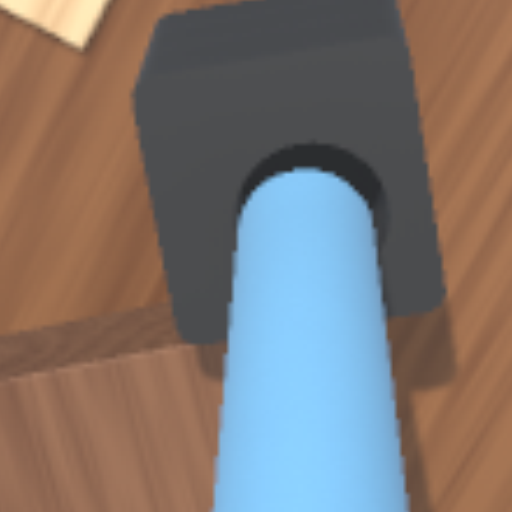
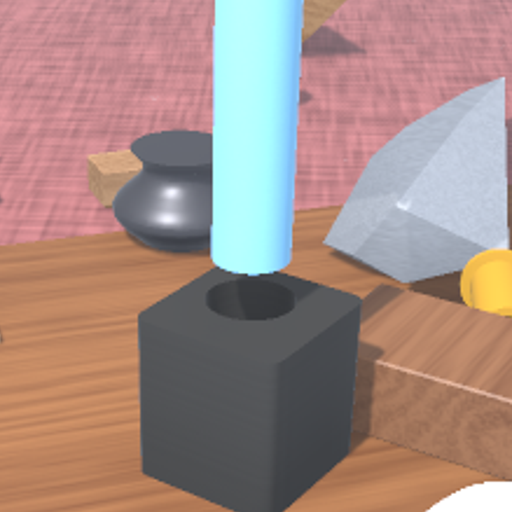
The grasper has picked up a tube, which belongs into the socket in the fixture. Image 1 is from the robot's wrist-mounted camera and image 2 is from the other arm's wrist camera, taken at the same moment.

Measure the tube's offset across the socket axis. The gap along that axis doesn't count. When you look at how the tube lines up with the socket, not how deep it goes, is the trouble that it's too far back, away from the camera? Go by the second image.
No
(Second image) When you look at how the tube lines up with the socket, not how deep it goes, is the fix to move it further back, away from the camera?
Yes
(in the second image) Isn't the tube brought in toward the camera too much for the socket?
Yes
